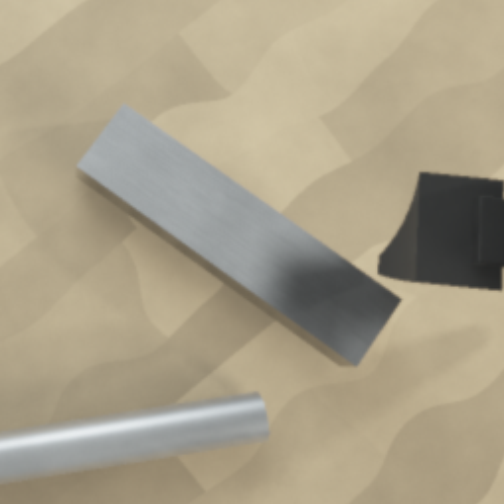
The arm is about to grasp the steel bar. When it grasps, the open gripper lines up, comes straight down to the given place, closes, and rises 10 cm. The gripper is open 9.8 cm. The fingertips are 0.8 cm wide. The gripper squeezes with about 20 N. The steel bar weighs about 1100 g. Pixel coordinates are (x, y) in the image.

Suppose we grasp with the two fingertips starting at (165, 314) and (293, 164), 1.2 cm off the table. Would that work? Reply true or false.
true
